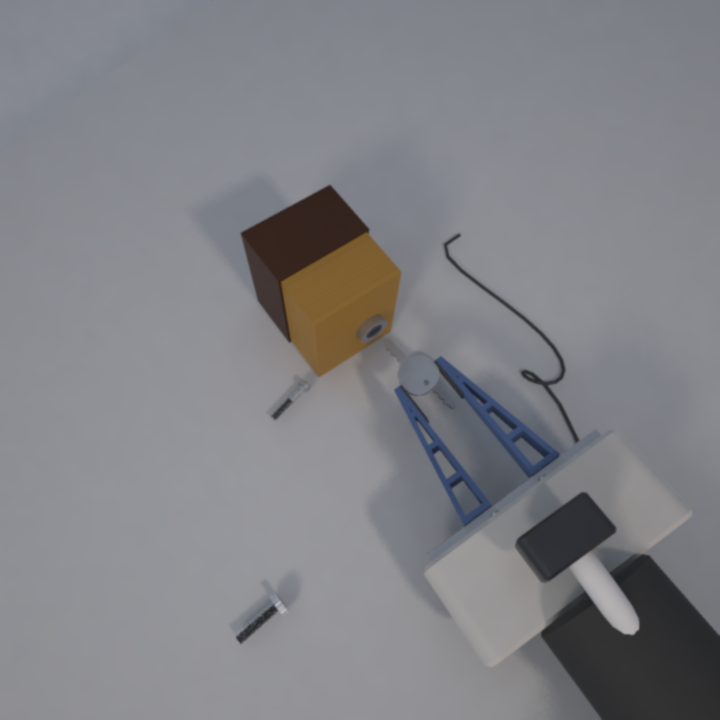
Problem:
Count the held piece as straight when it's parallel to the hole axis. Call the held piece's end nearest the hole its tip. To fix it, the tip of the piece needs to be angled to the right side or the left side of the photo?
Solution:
It needs to be angled to the right side.
